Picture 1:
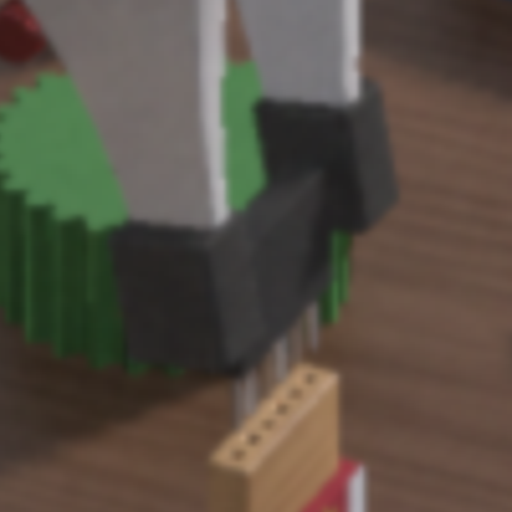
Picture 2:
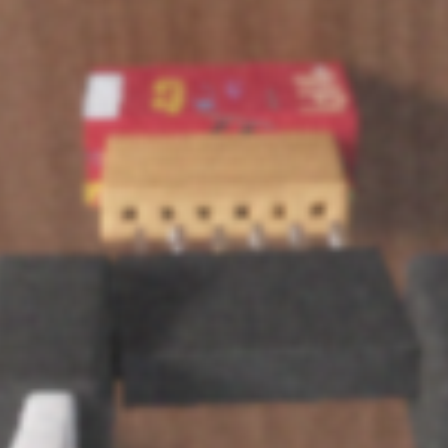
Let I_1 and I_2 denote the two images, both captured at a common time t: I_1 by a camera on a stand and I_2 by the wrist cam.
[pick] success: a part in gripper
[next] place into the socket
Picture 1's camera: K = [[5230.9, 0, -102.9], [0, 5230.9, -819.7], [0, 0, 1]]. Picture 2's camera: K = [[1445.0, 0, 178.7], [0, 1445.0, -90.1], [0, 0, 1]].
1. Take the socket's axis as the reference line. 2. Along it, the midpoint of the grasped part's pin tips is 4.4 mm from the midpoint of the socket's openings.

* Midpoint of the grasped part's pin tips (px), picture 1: (274, 387)
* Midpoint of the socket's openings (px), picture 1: (272, 415)
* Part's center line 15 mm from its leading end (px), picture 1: (270, 274)
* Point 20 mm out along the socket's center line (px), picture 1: (273, 260)
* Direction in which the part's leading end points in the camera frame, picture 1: [0.05, 0.92, 0.39]
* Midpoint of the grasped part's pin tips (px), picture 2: (237, 228)
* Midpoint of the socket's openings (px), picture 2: (225, 214)
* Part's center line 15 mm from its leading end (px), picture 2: (256, 313)
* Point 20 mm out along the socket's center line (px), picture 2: (232, 325)
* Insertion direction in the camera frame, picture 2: [0.00, -0.24, 0.97]
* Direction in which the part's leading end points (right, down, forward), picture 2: [-0.06, -0.23, 0.97]
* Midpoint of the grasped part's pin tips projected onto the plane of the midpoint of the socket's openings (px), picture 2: (235, 207)
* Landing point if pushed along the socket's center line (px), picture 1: (274, 421)
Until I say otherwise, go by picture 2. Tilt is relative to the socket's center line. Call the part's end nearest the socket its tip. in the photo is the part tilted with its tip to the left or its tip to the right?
left
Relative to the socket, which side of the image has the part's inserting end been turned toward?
Left
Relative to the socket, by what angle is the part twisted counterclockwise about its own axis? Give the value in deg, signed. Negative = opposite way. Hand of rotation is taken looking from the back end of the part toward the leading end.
-1
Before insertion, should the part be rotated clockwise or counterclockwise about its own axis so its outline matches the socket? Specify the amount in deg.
1° counterclockwise
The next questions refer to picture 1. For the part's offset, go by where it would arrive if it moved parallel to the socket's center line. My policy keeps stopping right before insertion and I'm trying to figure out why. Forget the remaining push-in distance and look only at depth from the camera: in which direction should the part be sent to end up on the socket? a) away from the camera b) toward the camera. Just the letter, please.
a
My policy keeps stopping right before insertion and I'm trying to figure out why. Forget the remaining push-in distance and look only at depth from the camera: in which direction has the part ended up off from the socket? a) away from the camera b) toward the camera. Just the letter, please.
b
